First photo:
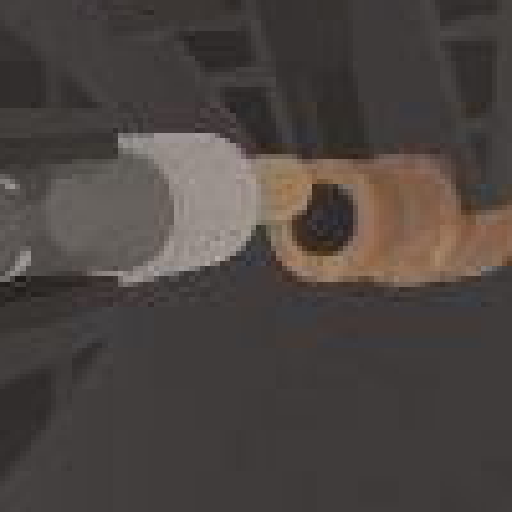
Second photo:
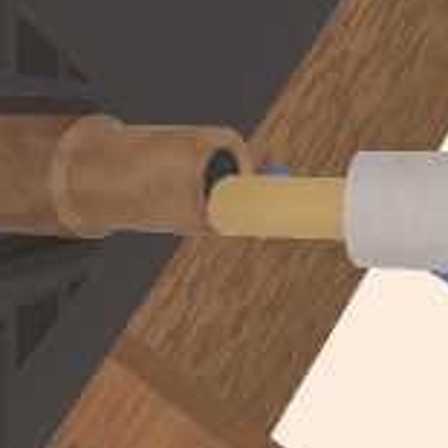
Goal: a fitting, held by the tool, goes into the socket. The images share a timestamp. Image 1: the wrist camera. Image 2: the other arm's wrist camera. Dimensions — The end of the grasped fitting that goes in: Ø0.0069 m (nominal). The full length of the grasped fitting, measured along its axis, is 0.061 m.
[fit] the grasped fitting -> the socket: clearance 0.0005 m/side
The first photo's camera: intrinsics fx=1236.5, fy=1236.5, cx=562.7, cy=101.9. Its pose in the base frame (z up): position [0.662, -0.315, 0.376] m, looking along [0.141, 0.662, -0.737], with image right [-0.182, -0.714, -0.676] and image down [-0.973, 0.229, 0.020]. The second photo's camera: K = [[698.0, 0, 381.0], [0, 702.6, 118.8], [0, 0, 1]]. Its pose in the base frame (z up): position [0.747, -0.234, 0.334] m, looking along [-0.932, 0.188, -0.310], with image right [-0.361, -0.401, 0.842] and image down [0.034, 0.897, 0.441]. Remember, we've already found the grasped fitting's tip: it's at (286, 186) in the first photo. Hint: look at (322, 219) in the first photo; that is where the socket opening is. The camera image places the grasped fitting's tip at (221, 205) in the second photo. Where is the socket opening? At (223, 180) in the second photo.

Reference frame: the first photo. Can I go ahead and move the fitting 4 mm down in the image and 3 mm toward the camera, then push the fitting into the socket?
No. Swing the fitting's tail end 5 degrees up in the image, pivoting on its leading end. Then make that move, and push it straight in.
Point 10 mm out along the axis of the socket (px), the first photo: (275, 220)
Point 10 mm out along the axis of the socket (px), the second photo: (294, 183)
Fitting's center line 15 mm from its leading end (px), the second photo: (342, 208)
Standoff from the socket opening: 3 mm
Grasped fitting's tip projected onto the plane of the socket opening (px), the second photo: (203, 204)
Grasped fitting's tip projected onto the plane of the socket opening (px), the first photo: (298, 186)
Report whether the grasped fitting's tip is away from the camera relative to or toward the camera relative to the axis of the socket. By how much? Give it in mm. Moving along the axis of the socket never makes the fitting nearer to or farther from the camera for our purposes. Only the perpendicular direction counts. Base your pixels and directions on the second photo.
4 mm toward
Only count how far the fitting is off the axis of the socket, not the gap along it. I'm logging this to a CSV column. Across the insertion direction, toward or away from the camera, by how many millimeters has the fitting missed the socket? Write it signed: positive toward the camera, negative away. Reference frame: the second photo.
4
